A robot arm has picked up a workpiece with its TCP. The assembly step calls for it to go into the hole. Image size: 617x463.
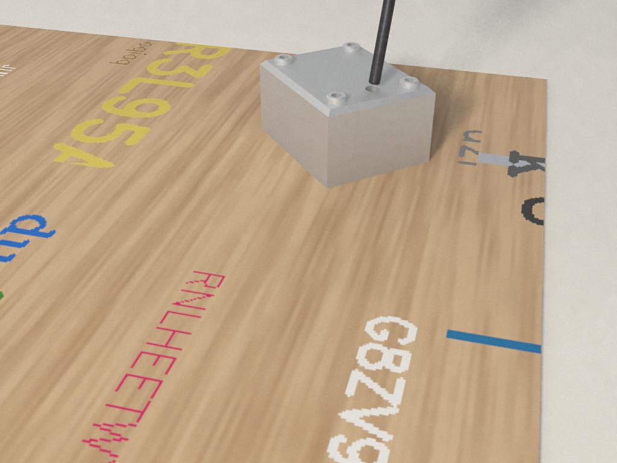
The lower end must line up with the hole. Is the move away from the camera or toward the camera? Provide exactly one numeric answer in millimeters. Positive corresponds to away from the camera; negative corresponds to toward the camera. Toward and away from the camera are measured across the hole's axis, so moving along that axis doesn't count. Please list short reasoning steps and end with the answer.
Lower end at [374, 83], hole at [373, 88]
Gap along the axis ≈ 1.3 mm
Pushed straight in, it lands at [373, 88]
Its miss has a component of 0.5 px away from the camera
Scale that way ≈ 1.4 px/mm
Offset = 0.5 / 1.4 = 0.4 mm
=> -0.4

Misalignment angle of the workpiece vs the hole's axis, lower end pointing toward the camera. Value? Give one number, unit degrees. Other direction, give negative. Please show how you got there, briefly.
If it were straight, the workpiece would be seen about 68° from end-on
It's seen about 79° from end-on
Its back end leans 79 - 68 = 11° away from the camera, so its lower end points toward the camera
=> 11

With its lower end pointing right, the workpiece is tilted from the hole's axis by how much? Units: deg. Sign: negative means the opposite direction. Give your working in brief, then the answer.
Lower end at [374, 83]
20 mm back along its center line: [387, 10]
If it were straight, that would be at [377, 12]
The difference has a component of 9.6 px right
At about 3.74 px/mm, that's 9.6 / 3.74 = 2.6 mm
Its back end leans asin(2.6 / 20) = 7° that way, so its lower end points left
=> -7

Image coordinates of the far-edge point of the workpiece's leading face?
[373, 82]
